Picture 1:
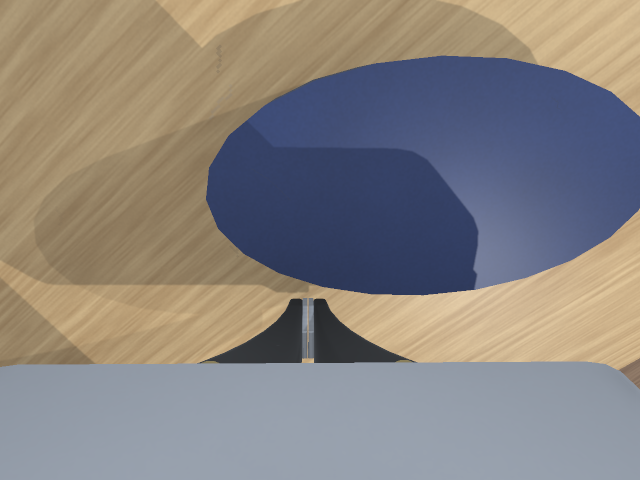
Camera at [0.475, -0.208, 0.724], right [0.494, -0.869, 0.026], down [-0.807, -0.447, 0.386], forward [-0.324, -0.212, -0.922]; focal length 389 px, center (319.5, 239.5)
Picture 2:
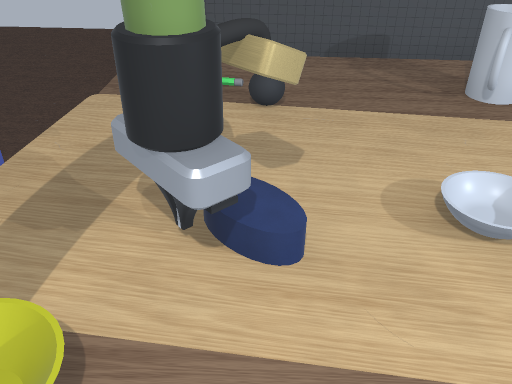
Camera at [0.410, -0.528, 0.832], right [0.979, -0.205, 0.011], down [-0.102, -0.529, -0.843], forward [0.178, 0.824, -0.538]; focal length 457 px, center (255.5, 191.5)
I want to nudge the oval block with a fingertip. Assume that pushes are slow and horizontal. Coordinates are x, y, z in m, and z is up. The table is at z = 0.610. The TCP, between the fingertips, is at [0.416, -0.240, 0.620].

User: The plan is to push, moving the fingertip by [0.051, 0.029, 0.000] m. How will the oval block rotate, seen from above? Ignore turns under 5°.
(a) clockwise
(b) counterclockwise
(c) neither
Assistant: a
